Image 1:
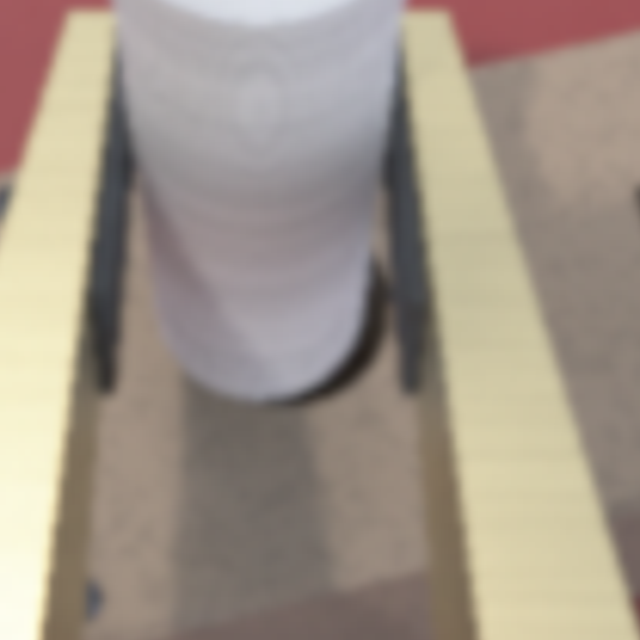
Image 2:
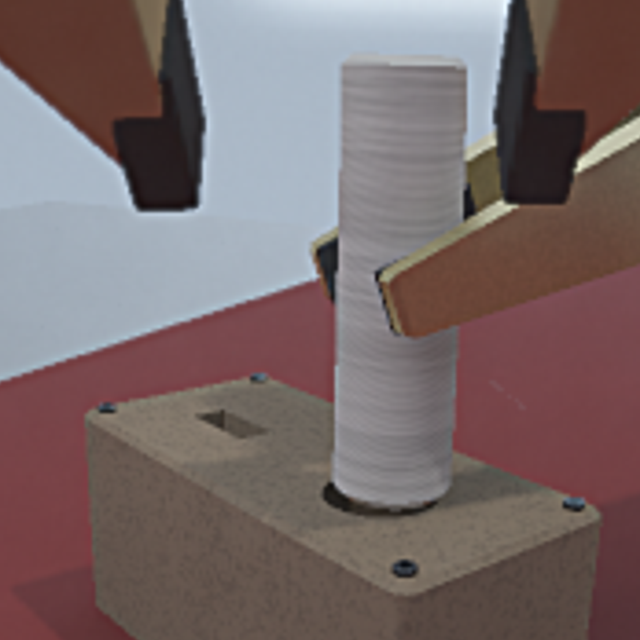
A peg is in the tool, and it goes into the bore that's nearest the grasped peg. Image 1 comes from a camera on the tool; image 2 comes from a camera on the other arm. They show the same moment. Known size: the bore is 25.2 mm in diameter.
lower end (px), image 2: [391, 490]
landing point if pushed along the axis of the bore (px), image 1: [258, 310]
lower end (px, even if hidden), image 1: [258, 303]
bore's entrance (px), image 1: [288, 304]

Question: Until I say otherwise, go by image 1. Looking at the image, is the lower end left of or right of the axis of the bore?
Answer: left

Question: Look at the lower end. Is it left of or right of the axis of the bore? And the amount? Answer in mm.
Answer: left, 3.7 mm
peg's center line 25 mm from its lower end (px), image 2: [395, 377]
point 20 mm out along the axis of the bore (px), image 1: [291, 239]
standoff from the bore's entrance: 2.3 mm
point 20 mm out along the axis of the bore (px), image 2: [383, 405]
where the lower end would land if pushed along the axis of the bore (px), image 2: [390, 499]
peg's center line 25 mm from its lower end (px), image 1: [258, 218]
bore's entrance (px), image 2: [379, 494]

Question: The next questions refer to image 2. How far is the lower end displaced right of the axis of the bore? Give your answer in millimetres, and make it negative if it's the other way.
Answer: 2.4
